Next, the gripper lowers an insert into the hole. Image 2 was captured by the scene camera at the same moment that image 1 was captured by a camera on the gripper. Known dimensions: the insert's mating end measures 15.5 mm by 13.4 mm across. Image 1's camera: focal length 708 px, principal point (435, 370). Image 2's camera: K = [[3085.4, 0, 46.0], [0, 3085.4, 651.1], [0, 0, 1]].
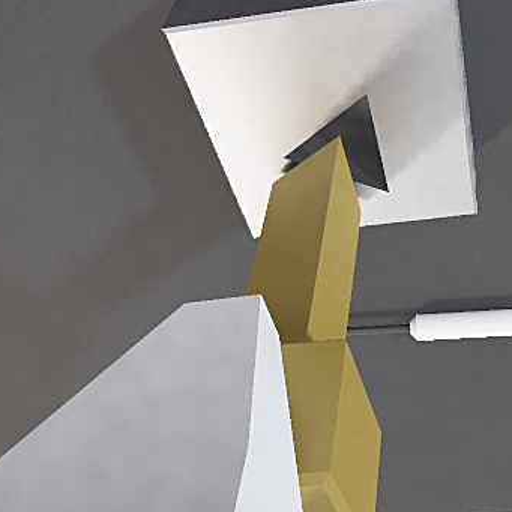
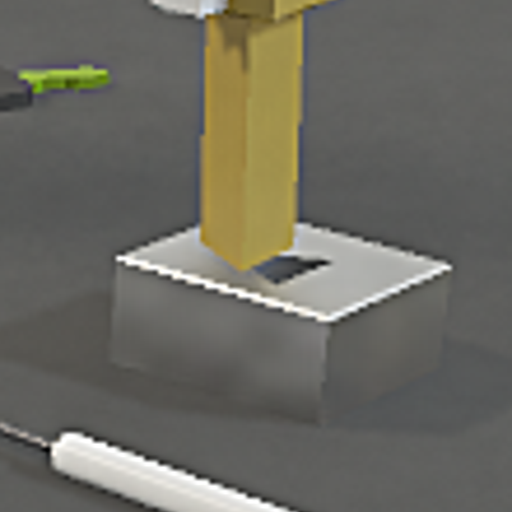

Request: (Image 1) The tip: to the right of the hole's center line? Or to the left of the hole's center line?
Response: Left

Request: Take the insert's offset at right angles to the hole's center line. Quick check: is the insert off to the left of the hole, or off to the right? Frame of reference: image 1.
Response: It's off to the left.

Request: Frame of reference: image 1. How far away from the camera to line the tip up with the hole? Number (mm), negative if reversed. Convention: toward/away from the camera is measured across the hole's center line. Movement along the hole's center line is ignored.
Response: -4.9

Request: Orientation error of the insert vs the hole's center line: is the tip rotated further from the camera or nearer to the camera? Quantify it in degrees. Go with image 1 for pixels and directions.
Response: 3° nearer
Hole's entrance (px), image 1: (346, 150)
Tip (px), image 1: (324, 178)
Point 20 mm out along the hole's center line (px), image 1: (336, 230)
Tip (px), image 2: (245, 254)
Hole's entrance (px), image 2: (278, 265)
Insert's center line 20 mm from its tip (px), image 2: (249, 136)
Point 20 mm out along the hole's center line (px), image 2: (290, 147)
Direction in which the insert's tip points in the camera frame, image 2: [0.00, 0.89, 0.45]
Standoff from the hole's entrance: 1.7 mm
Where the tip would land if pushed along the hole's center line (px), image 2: (244, 263)
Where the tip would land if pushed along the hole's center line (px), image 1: (325, 171)
